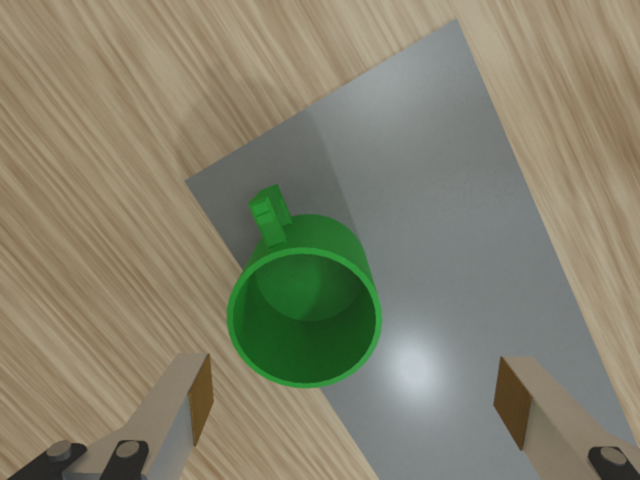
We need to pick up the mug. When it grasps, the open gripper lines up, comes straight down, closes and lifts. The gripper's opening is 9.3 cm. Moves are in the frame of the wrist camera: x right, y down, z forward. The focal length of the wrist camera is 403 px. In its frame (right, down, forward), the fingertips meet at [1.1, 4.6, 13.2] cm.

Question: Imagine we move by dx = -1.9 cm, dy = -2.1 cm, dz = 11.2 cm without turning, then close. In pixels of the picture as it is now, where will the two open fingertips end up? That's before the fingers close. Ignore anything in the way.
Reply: [229, 279] and [383, 280]

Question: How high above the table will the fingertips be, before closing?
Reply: 5.9 cm

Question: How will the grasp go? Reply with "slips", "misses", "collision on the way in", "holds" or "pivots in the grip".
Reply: holds
